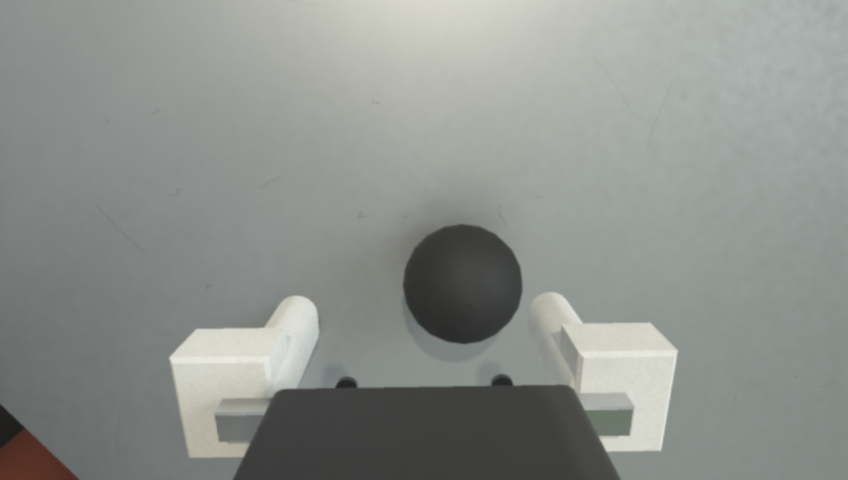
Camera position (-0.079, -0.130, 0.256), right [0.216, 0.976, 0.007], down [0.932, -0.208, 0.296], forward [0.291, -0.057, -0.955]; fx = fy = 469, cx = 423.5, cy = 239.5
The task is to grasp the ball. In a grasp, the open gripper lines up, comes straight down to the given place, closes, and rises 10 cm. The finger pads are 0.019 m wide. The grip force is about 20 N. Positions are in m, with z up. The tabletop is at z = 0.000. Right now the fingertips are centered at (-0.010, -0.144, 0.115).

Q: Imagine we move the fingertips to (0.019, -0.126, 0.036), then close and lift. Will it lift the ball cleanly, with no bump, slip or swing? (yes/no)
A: yes

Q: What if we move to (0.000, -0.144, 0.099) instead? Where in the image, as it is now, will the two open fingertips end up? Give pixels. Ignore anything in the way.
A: (335, 322) and (521, 320)

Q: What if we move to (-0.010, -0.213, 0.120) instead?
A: (113, 368) and (323, 365)

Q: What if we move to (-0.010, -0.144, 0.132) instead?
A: (307, 346) and (539, 343)

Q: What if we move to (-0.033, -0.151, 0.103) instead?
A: (288, 247) and (489, 245)
